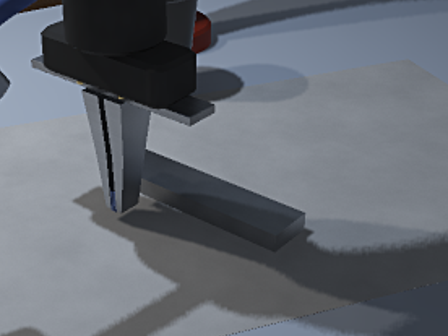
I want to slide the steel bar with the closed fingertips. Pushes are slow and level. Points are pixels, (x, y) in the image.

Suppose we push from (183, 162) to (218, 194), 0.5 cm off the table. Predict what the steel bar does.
It slides along with almost no turn.
